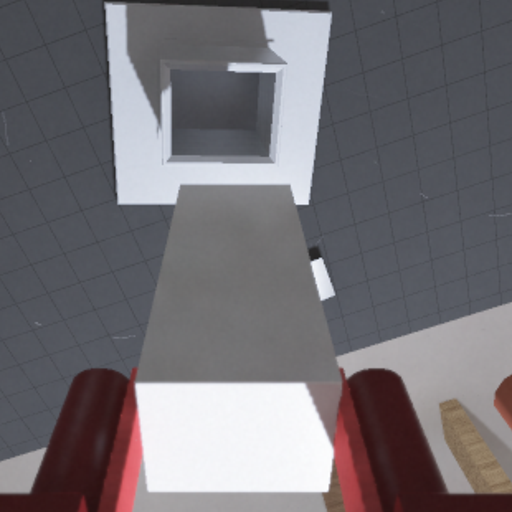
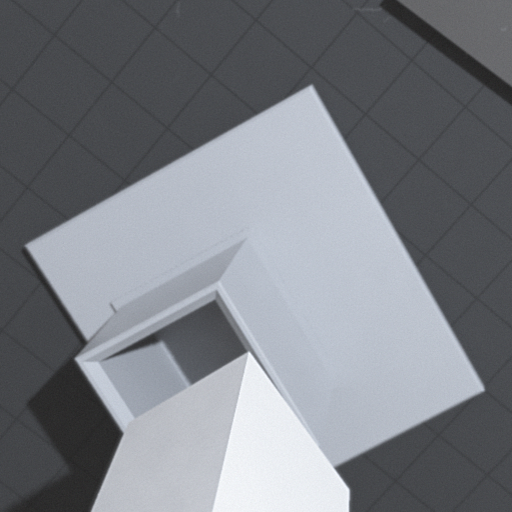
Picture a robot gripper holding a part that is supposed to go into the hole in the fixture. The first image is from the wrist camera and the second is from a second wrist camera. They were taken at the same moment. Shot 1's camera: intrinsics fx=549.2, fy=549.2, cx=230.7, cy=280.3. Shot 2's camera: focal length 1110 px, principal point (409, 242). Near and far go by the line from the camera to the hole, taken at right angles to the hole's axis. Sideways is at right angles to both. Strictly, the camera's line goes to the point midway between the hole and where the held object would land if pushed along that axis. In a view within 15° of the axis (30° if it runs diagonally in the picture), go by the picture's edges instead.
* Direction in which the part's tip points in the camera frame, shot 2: [-0.05, -0.31, 0.95]
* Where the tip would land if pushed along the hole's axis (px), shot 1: (221, 170)
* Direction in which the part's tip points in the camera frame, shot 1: [0.00, -0.50, 0.86]
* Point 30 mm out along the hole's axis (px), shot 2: (167, 464)
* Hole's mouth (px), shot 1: (222, 116)
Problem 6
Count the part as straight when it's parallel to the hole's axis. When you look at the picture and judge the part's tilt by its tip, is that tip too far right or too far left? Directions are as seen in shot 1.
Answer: The tip is too far right.
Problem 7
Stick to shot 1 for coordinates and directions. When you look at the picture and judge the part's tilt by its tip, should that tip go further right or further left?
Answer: The tip should go further left.
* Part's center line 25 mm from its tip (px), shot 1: (235, 265)
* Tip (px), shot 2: (240, 456)
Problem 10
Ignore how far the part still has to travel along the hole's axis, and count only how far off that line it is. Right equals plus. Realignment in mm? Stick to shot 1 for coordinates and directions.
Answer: 5.7 mm
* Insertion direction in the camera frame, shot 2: [0.01, -0.23, 0.97]
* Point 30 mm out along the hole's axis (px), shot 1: (231, 140)
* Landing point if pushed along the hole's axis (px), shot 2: (275, 361)
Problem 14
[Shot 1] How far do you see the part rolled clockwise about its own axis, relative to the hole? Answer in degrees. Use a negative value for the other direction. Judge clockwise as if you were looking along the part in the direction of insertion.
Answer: -3
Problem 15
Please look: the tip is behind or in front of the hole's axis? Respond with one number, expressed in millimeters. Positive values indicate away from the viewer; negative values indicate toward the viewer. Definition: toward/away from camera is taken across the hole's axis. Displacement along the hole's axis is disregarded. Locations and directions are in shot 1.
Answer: 18.2
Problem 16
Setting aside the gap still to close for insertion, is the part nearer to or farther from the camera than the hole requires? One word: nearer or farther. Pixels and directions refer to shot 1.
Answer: farther
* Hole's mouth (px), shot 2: (198, 403)
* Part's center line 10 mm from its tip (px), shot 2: (234, 486)
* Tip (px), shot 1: (235, 223)
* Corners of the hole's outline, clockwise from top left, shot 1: (170, 70), (277, 73), (270, 158), (171, 156)
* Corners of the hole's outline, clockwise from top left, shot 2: (95, 365), (213, 301), (299, 441), (184, 501)
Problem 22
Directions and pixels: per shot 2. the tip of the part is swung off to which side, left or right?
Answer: left
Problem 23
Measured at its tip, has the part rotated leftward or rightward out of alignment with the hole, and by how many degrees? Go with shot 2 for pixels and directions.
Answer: Leftward, 5°
